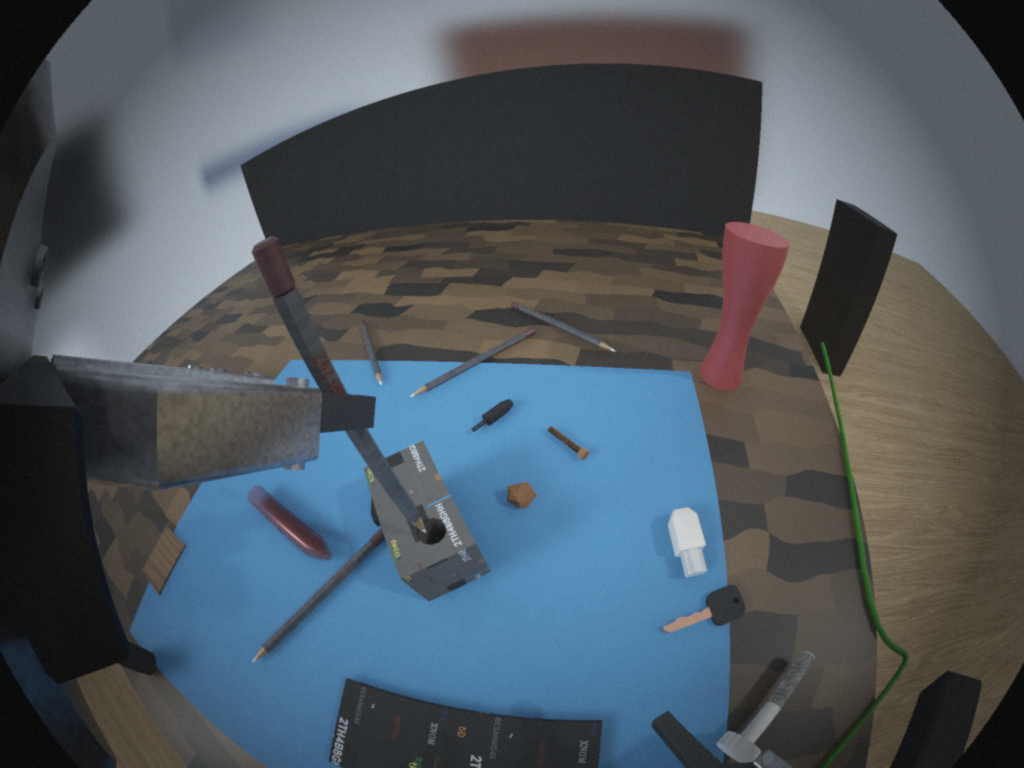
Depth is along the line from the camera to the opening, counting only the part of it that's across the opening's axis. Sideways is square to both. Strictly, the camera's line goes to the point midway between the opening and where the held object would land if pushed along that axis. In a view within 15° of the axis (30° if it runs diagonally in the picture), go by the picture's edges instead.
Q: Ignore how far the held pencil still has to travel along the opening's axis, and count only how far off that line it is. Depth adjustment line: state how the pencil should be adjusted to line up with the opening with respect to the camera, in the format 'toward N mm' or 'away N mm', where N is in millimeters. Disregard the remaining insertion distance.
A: away 3 mm
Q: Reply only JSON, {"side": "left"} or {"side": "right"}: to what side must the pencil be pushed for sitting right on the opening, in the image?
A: {"side": "right"}
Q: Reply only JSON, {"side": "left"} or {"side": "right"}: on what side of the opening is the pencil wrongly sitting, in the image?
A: {"side": "left"}
